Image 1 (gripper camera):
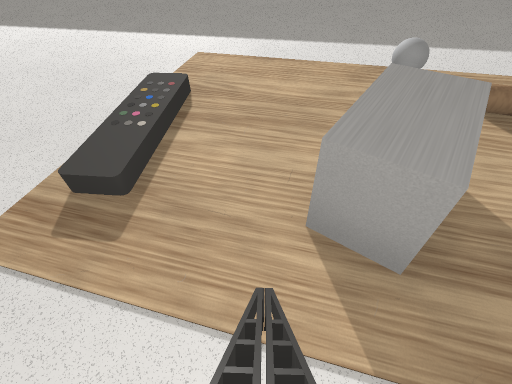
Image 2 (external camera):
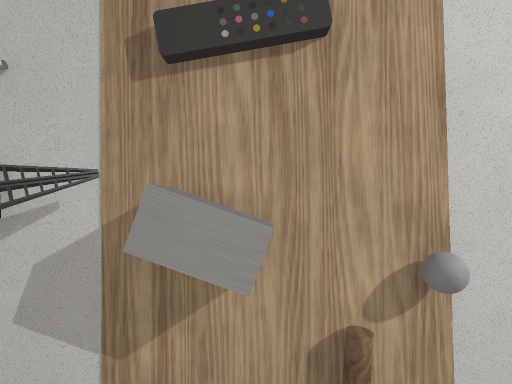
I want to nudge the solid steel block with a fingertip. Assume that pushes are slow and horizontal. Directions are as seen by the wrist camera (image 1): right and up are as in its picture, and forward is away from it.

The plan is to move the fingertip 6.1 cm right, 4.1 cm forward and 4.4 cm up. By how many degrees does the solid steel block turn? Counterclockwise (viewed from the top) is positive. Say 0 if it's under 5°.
0

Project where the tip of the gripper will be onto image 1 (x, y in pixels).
[366, 192]

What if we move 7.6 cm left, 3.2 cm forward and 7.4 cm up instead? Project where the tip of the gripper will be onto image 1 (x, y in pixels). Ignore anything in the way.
[122, 135]

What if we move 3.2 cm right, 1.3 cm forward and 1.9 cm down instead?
[331, 322]
